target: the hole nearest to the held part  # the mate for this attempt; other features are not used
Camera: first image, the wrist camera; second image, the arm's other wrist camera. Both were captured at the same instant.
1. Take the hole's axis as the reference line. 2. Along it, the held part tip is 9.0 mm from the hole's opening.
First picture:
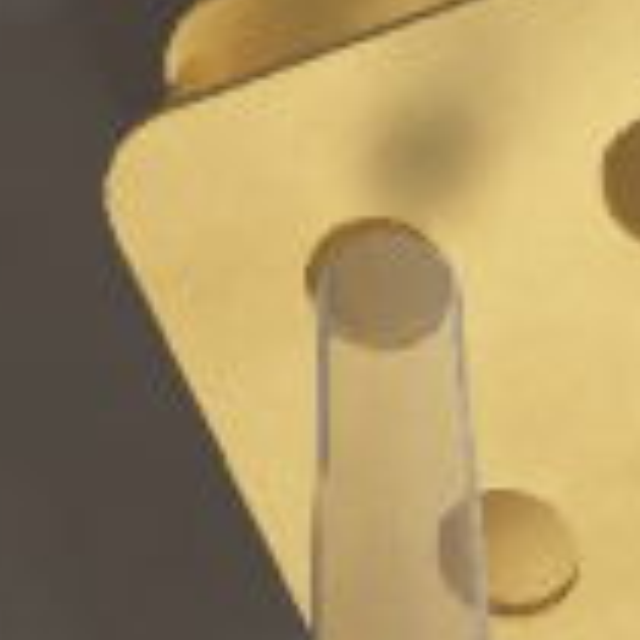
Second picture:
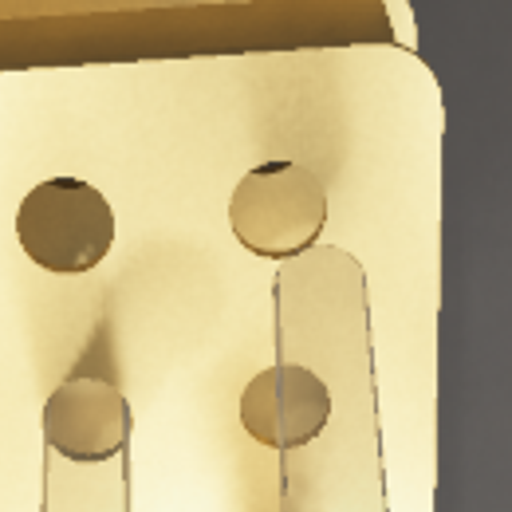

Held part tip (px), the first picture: (388, 292)
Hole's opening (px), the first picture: (378, 284)
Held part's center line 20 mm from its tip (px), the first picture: (394, 464)
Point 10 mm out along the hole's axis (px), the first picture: (358, 361)
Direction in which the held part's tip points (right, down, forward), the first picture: [0.04, -0.22, 0.98]
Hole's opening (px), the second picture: (278, 211)
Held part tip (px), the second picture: (319, 282)
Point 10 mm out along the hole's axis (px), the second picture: (285, 255)
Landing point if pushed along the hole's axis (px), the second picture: (311, 242)
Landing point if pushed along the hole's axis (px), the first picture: (404, 225)
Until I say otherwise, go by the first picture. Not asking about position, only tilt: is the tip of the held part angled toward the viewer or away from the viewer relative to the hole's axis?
Away
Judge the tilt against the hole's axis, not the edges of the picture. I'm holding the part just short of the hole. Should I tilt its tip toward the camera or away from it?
Toward the camera.
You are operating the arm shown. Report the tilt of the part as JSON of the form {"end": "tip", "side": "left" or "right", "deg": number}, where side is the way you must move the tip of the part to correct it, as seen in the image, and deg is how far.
{"end": "tip", "side": "right", "deg": 7}
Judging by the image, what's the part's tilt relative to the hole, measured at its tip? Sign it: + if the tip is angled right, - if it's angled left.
-7°
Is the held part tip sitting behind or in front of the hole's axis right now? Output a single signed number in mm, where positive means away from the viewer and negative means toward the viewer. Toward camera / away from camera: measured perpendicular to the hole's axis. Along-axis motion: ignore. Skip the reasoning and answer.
-4.4
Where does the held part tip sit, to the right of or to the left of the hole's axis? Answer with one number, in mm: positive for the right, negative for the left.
0.7
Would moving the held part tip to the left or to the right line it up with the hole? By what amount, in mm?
Left, 0.7 mm
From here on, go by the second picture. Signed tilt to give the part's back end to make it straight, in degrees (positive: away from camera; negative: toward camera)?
-7°
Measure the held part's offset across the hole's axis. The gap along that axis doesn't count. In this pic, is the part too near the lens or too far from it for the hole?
Too far
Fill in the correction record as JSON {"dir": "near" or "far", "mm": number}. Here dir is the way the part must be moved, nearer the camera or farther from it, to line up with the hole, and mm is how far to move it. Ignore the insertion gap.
{"dir": "near", "mm": 3.7}
